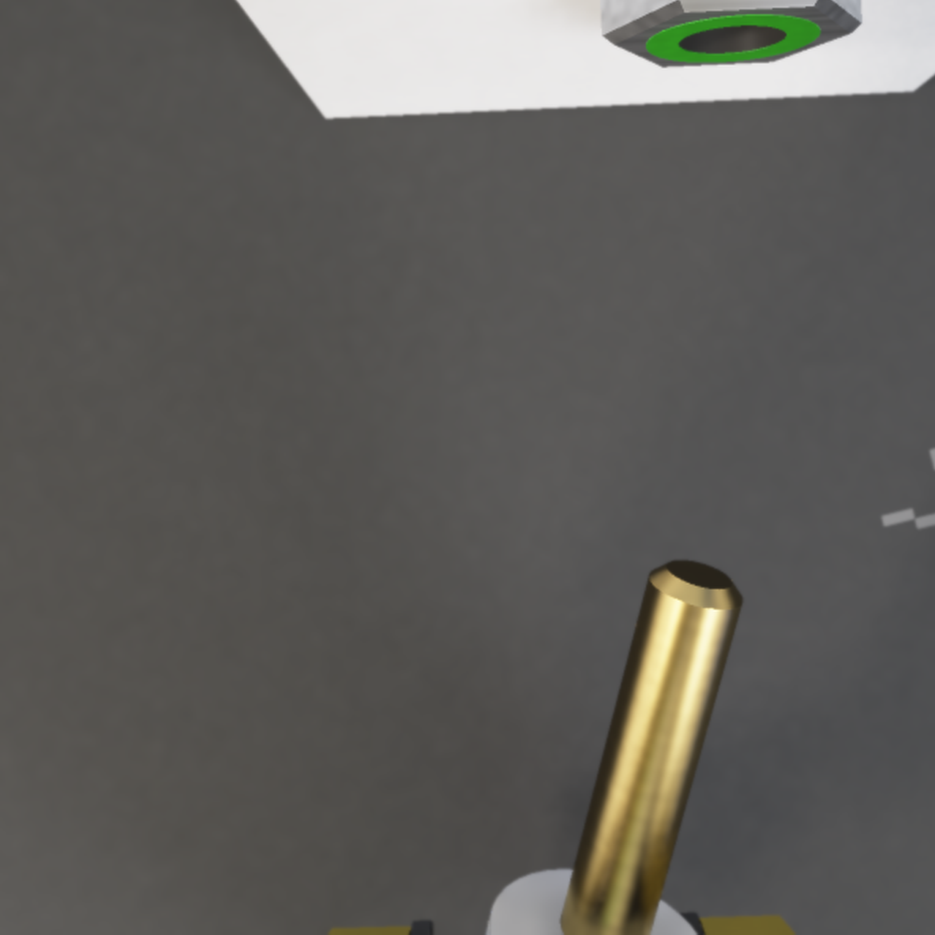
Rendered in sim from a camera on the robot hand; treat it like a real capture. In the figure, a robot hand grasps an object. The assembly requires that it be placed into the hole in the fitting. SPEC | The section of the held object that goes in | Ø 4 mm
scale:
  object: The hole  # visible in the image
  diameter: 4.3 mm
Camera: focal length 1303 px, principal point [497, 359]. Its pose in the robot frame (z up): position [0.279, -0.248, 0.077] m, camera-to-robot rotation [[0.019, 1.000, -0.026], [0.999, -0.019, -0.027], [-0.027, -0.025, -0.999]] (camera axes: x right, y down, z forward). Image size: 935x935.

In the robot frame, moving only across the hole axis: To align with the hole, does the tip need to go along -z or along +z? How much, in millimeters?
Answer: +z, 1.9 mm
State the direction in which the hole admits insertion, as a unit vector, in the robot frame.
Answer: [-1.00, -0.02, 0.00]
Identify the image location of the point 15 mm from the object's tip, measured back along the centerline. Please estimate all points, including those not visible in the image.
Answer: [616, 884]
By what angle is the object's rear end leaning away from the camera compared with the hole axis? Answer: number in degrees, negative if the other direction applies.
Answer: 13
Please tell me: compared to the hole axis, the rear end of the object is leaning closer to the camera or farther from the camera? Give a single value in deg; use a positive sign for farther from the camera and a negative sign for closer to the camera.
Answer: 13
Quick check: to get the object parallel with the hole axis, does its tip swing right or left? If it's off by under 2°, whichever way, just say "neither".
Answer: left
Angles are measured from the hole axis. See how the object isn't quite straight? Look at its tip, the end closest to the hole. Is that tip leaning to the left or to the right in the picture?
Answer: Right
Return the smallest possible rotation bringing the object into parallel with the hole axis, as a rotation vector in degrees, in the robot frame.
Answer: [0, -15, 15]
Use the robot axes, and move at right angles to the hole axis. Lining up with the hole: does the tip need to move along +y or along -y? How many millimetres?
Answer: +y, 2.0 mm
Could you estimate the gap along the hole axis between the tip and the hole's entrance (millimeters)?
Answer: 21.7 mm
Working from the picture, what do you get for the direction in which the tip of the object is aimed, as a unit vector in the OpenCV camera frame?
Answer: [0.21, -0.95, -0.23]
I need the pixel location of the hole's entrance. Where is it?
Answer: [732, 39]
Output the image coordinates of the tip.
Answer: [699, 574]
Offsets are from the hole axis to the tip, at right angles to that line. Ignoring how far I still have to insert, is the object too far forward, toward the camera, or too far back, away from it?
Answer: It's too far back.
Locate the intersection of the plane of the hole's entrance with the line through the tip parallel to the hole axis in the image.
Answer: [676, 53]
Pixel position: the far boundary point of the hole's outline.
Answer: [731, 52]
